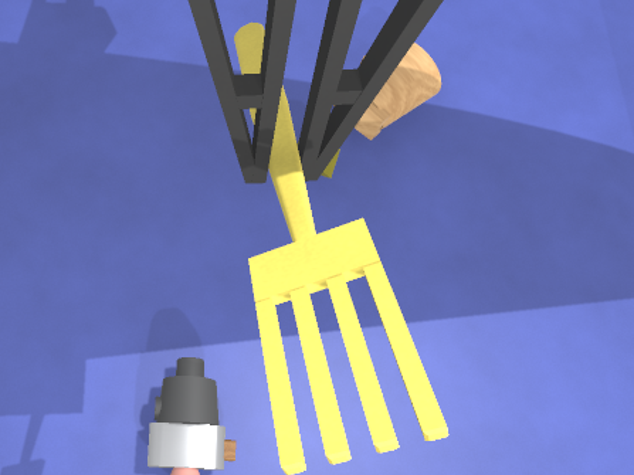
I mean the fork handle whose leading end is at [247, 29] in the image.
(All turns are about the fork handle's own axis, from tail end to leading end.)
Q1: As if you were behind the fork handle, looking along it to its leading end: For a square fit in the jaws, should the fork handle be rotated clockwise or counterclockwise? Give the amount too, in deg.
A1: clockwise, 22°

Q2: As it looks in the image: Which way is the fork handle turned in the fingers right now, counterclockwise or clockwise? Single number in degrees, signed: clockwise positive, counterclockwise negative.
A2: -22

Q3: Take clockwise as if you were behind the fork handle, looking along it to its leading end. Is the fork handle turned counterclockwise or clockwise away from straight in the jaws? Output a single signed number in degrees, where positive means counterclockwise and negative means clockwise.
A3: +22

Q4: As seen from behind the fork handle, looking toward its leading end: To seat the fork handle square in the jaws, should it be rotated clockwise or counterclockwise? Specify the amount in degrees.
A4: clockwise, 22°
